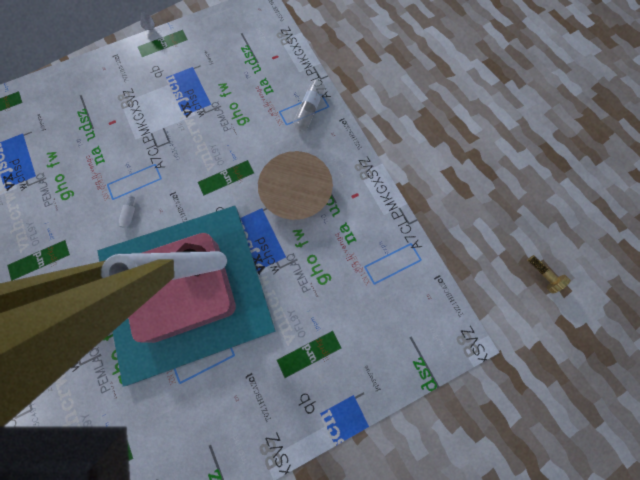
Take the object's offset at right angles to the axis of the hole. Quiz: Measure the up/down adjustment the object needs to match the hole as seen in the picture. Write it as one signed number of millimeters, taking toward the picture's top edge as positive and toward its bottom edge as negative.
+4.8 mm

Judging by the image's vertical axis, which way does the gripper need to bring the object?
Up

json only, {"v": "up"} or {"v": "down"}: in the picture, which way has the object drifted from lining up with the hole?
{"v": "down"}

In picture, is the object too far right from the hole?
Yes

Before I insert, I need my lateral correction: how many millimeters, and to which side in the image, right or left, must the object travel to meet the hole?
26.2 mm, left

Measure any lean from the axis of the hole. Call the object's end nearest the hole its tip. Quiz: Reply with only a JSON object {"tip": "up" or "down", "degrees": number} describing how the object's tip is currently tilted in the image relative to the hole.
{"tip": "up", "degrees": 15}

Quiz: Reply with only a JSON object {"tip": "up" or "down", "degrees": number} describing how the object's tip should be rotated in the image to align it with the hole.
{"tip": "down", "degrees": 15}

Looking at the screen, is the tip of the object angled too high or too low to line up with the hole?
Too high
